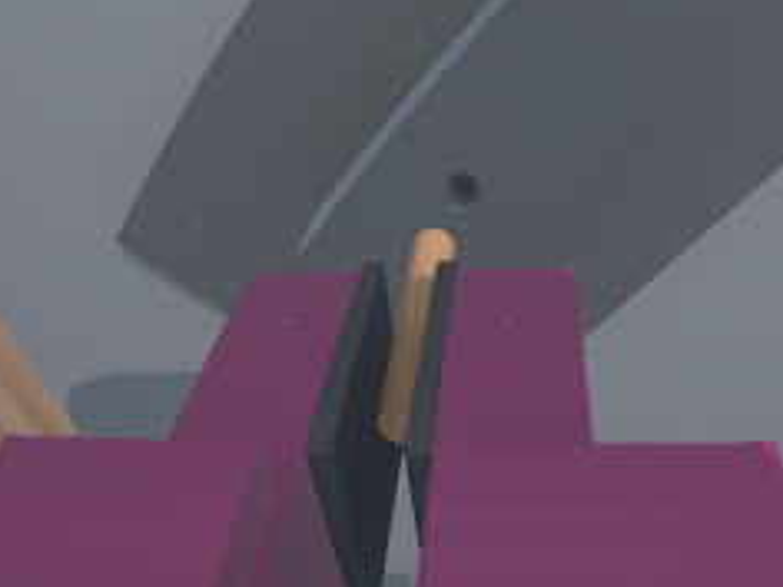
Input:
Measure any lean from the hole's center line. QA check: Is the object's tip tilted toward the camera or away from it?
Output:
The tip is tilted 3° toward the camera.
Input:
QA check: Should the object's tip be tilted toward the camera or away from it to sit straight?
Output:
The tip should be tilted 3° away from the camera.
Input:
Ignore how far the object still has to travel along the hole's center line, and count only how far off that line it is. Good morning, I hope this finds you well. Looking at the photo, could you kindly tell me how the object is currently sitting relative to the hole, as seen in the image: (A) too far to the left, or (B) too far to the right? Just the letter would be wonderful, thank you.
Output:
A
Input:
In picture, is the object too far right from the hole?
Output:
No
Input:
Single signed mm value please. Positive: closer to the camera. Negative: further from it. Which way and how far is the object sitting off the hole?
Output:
3.6
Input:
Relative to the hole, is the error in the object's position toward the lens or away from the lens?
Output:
Toward the lens
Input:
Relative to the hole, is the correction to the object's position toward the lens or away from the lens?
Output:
Away from the lens
